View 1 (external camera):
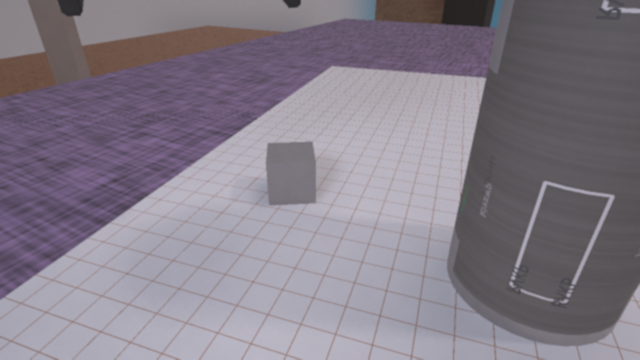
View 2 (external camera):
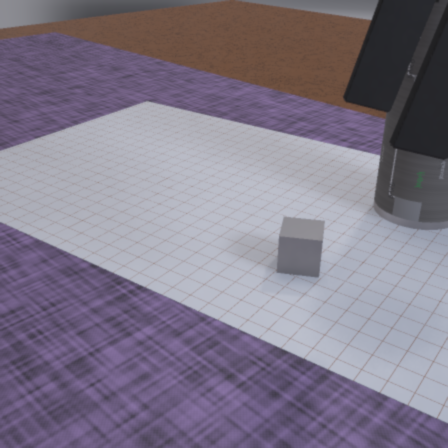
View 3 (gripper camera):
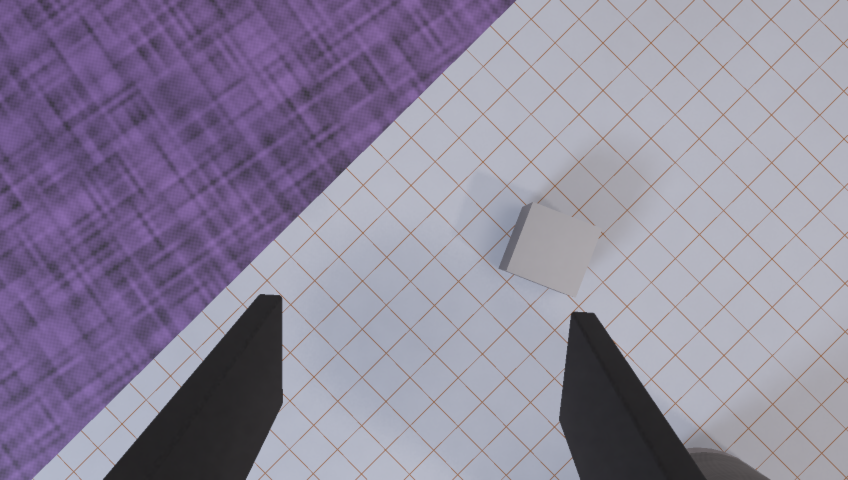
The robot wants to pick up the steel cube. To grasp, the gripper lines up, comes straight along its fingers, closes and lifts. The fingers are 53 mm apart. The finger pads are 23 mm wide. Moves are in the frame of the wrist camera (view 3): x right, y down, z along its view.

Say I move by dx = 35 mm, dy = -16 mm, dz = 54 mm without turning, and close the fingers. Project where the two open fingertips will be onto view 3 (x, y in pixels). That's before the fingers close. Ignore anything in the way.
(454, 257) and (647, 268)

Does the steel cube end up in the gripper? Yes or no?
No

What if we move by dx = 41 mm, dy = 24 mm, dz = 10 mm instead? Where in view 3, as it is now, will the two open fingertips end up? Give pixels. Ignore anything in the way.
(496, 457) and (755, 473)

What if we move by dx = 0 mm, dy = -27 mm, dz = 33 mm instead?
(314, 214) and (533, 226)
